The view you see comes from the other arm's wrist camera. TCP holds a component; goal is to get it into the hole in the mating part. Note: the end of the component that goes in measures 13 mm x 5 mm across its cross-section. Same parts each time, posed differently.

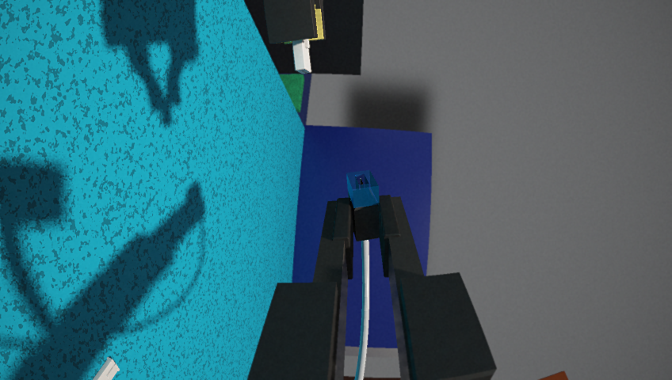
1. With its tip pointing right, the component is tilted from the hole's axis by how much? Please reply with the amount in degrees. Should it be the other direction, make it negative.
1.1
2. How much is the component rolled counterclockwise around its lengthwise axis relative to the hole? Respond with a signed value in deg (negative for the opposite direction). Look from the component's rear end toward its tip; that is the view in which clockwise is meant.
-12.7
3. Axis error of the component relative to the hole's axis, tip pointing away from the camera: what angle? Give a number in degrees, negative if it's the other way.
-13.1
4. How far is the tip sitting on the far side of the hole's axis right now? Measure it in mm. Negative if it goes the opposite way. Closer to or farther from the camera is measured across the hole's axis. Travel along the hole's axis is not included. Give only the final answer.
-1.6
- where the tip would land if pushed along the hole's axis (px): x=317, y=184

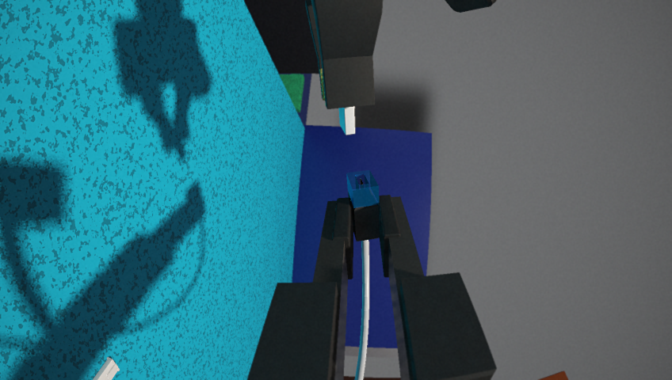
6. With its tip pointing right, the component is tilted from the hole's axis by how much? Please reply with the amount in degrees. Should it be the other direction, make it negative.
-1.9
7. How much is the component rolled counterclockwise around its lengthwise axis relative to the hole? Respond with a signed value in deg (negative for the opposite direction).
5.1
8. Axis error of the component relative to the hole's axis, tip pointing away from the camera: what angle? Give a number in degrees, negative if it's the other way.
11.2
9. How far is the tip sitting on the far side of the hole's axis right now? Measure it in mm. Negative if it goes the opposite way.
0.1
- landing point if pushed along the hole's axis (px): x=351, y=179

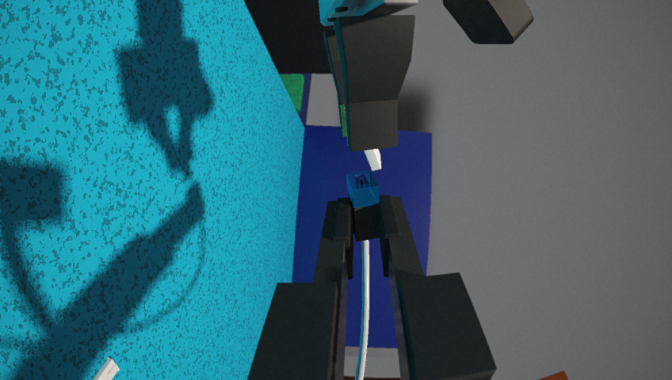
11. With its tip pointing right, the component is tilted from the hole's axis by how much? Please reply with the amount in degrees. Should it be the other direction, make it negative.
15.7
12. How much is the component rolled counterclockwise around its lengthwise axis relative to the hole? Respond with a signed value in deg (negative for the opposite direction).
-14.5
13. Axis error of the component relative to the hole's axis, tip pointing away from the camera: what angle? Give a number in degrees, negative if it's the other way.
13.6
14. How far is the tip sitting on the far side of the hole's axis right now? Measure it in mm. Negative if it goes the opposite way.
-4.7
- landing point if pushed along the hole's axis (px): x=376, y=182

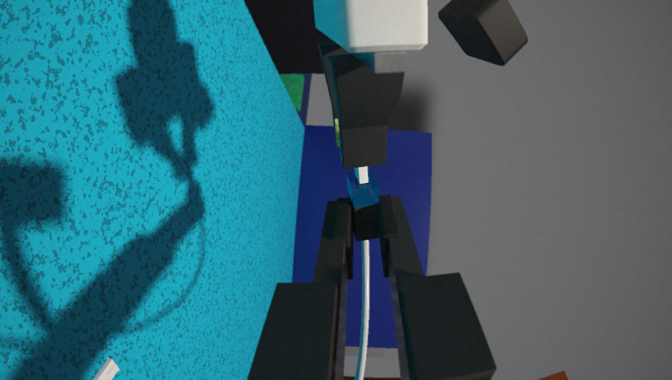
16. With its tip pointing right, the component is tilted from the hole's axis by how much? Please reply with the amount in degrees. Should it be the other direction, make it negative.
1.3
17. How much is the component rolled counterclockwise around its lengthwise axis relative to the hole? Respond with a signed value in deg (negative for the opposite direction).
0.0
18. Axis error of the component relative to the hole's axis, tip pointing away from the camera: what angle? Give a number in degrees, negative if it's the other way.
0.9
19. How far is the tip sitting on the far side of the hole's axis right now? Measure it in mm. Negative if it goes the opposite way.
0.0
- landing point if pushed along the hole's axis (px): x=361, y=179

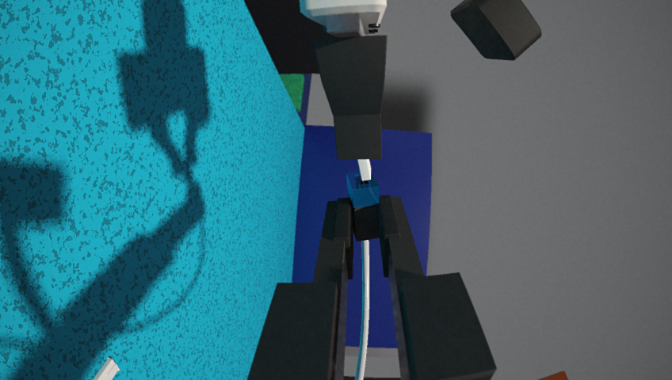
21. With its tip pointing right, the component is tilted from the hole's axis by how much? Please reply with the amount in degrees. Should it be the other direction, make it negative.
7.4
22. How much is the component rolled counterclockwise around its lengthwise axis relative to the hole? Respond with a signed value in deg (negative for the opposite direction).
-13.0
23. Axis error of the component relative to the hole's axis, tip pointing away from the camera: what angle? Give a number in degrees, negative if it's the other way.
-0.2
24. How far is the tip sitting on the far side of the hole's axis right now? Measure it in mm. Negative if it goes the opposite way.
-3.0
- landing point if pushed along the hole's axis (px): x=366, y=181

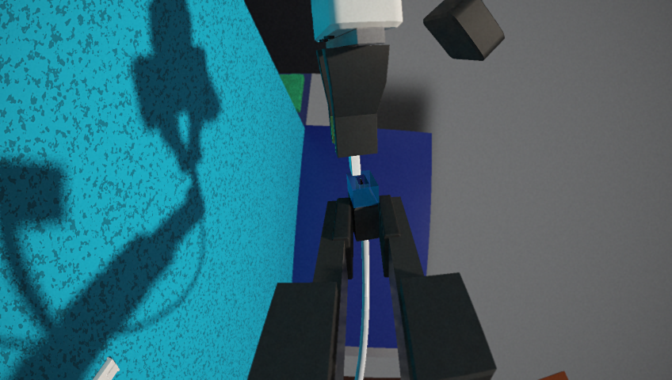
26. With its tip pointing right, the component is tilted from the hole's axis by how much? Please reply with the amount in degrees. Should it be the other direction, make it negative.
0.6
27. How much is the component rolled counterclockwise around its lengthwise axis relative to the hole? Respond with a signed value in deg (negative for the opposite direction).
-2.9
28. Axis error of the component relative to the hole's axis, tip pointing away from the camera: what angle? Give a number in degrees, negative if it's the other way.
-0.8
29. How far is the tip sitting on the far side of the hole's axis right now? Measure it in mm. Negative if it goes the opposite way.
10.6
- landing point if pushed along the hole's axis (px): x=355, y=171

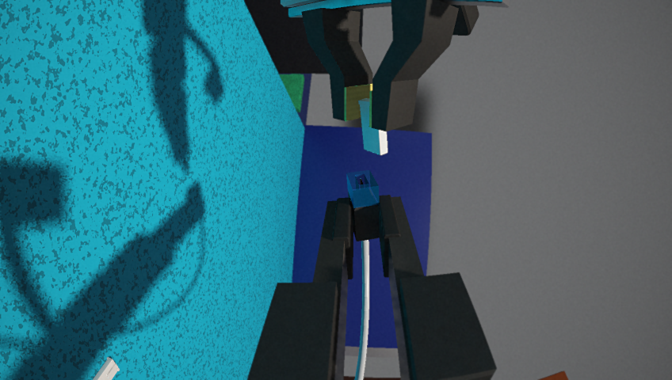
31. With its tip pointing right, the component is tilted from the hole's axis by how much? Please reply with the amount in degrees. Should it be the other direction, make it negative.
1.6
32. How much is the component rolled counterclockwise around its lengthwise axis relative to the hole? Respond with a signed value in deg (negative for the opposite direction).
27.5
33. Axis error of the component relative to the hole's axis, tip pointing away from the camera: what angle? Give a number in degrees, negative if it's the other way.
1.3
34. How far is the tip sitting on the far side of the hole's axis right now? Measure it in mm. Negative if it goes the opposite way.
-7.8
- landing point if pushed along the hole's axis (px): x=376, y=184

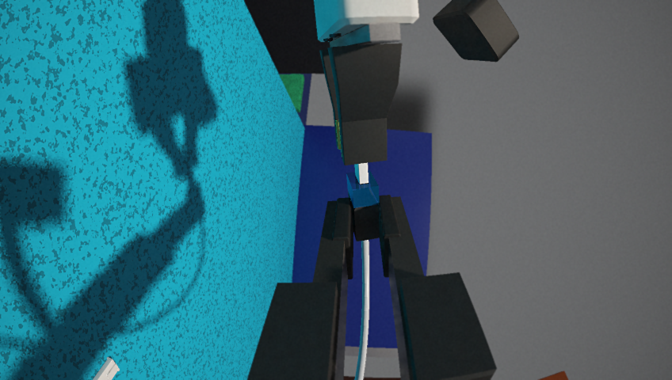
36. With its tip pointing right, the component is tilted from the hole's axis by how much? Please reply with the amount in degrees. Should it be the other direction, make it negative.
0.0
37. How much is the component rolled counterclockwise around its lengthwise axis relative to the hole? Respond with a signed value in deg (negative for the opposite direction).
0.0
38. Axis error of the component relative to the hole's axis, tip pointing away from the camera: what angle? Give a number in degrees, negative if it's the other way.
0.0
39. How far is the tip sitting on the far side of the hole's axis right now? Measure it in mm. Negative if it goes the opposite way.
0.0
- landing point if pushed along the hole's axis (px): x=361, y=179
